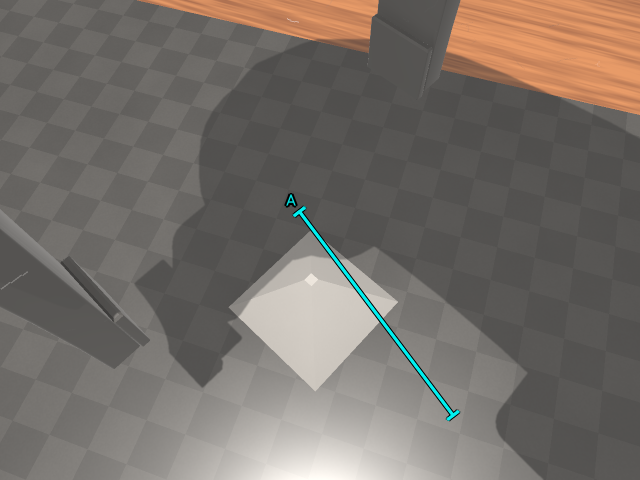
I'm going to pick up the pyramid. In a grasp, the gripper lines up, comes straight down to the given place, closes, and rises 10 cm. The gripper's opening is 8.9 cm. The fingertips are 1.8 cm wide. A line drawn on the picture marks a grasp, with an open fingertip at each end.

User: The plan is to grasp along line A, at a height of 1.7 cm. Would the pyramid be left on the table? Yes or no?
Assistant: Yes

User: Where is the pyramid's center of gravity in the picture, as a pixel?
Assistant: [312, 298]
